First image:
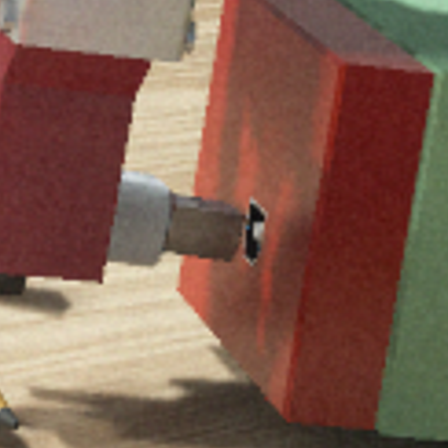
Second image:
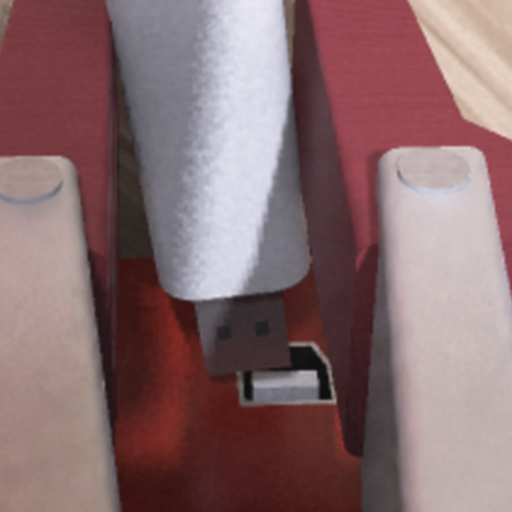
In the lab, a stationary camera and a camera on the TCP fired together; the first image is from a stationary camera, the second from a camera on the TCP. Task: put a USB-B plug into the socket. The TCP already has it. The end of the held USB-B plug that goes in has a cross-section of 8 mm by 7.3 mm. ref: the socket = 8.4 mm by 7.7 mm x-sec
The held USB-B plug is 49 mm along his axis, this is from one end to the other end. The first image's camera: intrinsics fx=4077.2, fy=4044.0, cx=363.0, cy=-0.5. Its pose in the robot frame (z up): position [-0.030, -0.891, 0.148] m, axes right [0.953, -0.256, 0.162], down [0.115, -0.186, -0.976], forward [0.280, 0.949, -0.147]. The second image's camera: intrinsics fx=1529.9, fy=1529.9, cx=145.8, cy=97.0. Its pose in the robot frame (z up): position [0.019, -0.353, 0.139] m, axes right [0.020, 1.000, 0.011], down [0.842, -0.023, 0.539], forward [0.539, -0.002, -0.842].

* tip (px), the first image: (231, 233)
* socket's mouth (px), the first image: (253, 233)
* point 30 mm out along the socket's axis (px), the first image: (49, 212)
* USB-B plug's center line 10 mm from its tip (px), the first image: (166, 223)
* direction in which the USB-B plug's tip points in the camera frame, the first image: [0.90, 0.16, 0.40]
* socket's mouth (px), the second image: (285, 373)
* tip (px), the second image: (246, 344)
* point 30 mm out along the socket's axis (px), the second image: (294, 118)
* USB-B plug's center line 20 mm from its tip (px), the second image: (223, 187)
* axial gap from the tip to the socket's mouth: 4.3 mm
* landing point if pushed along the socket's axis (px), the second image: (245, 378)
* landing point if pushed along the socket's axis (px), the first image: (260, 236)
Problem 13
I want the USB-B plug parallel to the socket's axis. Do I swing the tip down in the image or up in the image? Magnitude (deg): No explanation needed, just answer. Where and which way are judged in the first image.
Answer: 3° up
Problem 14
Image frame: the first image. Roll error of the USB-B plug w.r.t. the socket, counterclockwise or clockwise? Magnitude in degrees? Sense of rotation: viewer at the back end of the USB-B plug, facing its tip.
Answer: 0°
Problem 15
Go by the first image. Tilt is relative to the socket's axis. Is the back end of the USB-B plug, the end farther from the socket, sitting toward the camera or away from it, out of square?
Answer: Toward the camera
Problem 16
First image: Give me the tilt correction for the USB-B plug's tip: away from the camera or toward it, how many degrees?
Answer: Toward the camera, 8°
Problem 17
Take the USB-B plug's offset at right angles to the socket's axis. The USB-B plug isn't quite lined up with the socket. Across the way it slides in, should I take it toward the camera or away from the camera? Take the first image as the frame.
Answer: away
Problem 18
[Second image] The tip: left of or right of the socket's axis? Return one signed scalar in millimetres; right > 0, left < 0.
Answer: -3.8
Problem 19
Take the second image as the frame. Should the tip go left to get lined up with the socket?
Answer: no
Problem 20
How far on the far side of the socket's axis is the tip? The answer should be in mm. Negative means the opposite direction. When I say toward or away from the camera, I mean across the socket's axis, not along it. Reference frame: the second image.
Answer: -1.0
